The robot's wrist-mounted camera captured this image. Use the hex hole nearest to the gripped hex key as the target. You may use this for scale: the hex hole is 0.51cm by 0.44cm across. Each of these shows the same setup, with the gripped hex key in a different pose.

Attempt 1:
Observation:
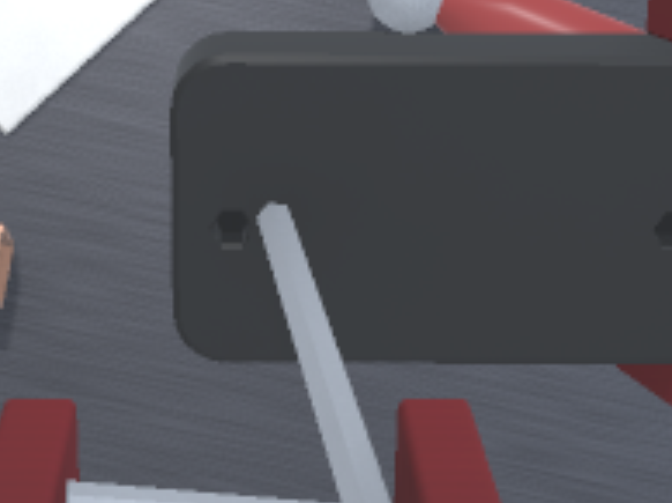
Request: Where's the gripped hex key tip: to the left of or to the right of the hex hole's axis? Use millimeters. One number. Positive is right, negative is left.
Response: 5
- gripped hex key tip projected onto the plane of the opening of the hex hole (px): x=274, y=213
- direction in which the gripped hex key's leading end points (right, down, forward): [-0.11, -0.44, 0.89]
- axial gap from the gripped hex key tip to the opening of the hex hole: 2 mm

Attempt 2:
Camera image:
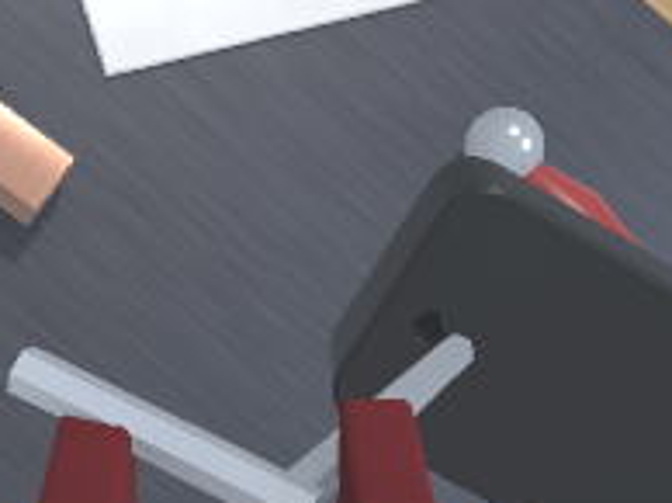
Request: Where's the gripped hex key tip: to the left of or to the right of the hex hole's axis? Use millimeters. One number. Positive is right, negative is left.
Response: 2
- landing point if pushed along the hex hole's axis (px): x=440, y=300
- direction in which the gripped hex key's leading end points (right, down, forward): [0.29, -0.18, 0.94]
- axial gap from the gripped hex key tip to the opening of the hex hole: 19 mm
